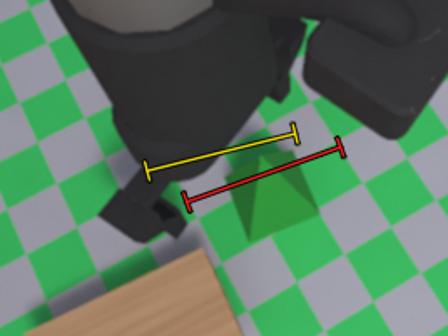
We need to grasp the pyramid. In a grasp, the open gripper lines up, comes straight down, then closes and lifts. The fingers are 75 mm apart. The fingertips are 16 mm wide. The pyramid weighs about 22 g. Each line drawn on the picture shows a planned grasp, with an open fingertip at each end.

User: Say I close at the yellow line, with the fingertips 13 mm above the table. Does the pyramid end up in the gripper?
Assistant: No
